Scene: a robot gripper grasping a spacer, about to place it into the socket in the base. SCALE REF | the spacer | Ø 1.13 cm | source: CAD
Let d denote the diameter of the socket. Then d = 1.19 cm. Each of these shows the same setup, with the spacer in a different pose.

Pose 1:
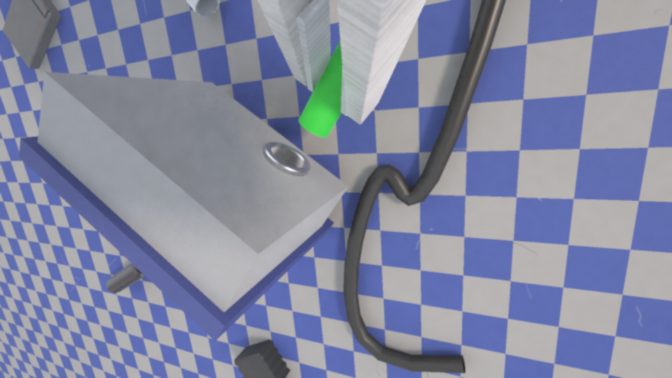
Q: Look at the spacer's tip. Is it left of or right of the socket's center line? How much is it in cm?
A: 0.3 cm right
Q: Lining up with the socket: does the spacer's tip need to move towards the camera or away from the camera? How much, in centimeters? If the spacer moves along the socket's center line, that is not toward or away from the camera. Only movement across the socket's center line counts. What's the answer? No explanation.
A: 0.4 cm towards
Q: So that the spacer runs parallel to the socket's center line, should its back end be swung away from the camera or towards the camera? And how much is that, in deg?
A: 0°
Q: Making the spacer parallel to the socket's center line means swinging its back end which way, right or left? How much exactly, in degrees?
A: 0°

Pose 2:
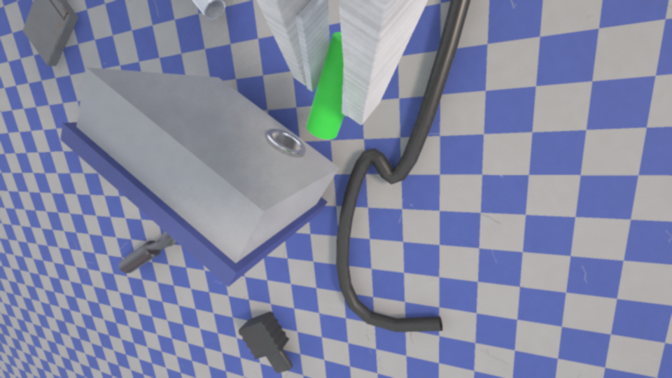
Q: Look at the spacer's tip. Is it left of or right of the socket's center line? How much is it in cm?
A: 0.9 cm right
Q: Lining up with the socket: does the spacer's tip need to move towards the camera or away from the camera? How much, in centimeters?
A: 1.1 cm away
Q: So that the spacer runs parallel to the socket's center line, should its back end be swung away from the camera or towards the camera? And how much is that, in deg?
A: 13° away
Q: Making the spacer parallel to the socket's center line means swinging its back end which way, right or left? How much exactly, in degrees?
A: 10° right

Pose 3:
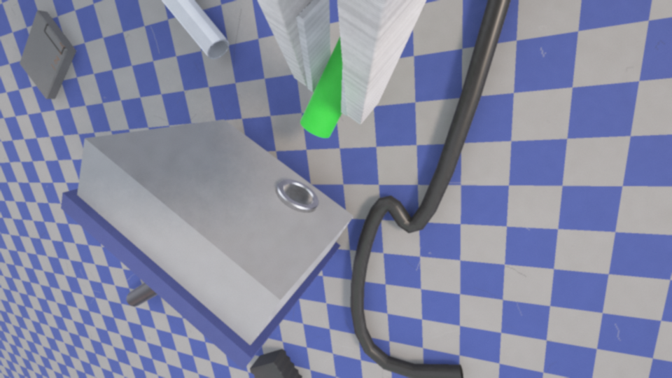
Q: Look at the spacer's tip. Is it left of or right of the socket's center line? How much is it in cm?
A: 0.6 cm left
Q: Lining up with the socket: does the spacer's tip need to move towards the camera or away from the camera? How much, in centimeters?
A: 0.1 cm towards
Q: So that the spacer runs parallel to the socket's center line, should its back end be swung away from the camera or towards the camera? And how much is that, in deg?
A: 1° away
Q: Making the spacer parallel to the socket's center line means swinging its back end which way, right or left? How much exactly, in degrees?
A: 1° right

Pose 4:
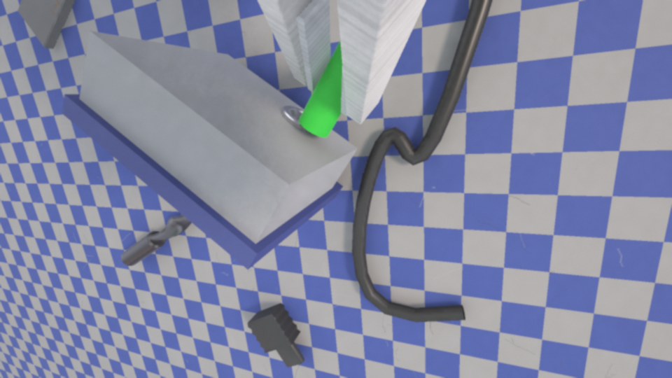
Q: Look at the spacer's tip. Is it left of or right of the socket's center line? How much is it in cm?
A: 0.5 cm right
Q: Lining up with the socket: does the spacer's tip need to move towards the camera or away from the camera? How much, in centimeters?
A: 1.2 cm away
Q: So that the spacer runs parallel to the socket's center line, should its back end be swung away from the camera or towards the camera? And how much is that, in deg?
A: 0°
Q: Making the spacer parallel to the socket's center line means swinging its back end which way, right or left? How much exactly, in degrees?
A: 0°

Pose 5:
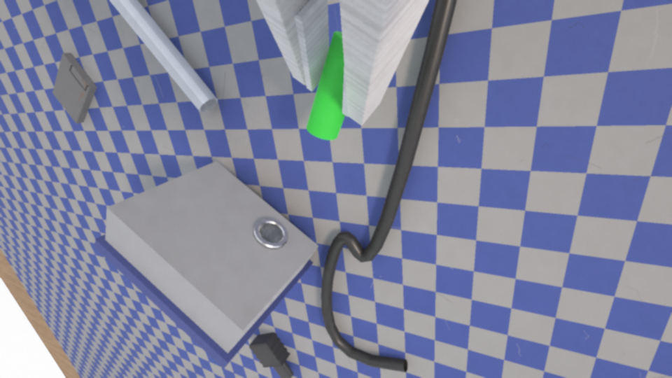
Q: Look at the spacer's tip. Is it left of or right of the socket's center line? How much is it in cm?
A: 0.2 cm left
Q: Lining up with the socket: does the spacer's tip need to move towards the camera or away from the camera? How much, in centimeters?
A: 0.6 cm away
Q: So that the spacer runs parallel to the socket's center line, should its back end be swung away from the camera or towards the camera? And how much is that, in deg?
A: 2° towards
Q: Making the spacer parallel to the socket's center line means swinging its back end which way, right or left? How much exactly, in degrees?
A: 10° right

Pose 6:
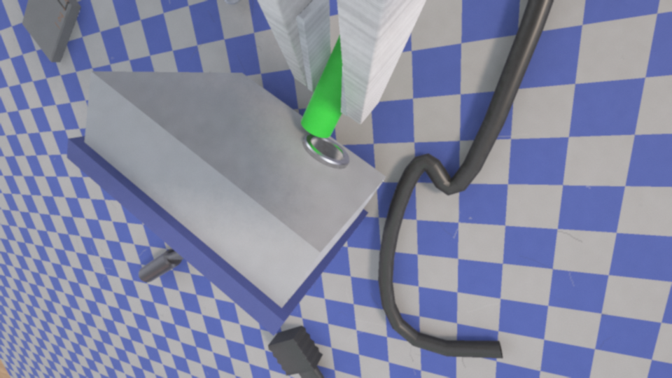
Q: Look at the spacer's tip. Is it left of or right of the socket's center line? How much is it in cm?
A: 0.7 cm left
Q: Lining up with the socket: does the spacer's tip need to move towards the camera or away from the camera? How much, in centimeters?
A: 0.5 cm towards
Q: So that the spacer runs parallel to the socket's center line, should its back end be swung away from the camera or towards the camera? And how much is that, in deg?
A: 4° away
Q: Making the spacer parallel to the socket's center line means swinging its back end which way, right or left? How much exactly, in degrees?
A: 2° right

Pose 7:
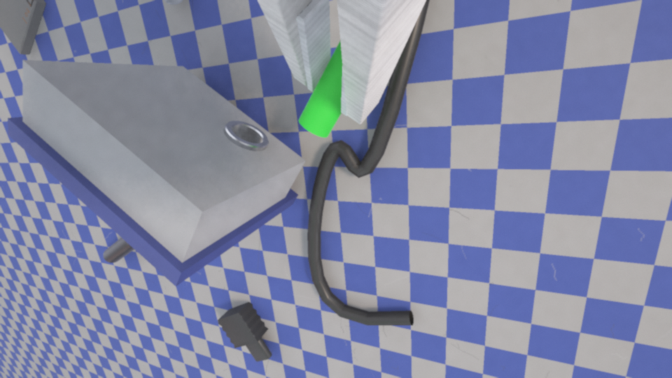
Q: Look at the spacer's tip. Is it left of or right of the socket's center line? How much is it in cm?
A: 2.0 cm right
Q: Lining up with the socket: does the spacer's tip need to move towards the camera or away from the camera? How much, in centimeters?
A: 1.1 cm away
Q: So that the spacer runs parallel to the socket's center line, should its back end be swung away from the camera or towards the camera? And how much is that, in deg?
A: 3° towards
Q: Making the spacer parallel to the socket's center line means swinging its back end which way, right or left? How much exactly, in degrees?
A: 1° left
